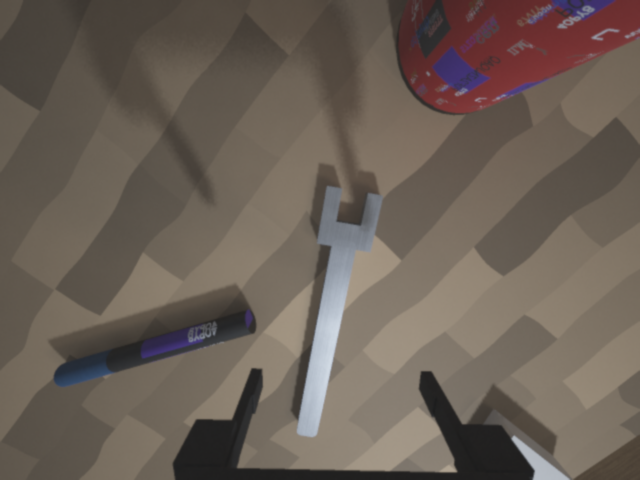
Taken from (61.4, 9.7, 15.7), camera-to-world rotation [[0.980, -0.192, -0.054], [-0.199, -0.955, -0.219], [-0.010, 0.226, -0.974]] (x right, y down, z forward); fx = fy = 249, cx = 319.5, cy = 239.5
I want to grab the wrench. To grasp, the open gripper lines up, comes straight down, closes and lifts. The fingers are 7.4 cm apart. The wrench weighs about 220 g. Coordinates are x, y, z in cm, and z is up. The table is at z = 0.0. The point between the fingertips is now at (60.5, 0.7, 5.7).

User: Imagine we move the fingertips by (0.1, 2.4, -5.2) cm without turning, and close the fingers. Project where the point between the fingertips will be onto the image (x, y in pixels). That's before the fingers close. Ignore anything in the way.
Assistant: (330, 286)

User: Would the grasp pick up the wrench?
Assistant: Yes
